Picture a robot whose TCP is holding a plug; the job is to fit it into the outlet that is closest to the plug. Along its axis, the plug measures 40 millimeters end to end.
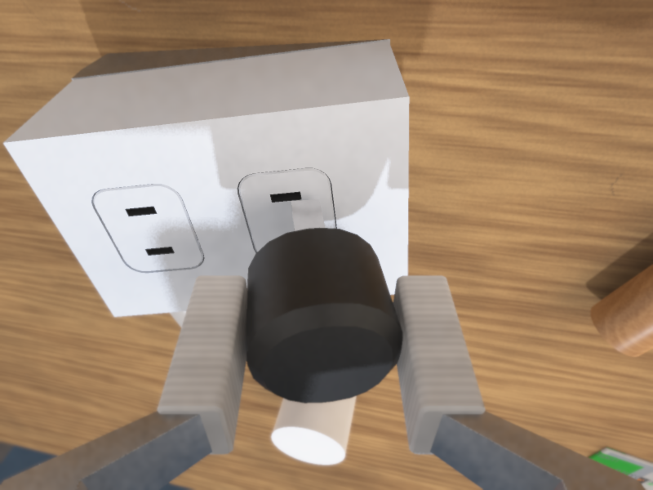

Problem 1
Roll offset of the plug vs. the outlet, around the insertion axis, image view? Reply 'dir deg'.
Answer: cw 7
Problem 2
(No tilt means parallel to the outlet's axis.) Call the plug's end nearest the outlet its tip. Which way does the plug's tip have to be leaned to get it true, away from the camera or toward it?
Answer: Toward
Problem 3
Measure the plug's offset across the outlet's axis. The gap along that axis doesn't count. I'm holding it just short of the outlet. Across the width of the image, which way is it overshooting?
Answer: To the right.
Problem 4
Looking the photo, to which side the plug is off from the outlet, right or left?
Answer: Right
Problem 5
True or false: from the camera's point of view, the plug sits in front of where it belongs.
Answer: True
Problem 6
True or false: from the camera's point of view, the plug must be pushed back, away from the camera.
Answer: True
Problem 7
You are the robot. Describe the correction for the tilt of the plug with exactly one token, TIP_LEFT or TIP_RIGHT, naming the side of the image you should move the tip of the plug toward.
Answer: TIP_RIGHT
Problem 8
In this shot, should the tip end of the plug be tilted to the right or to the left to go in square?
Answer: It should be tilted to the right.
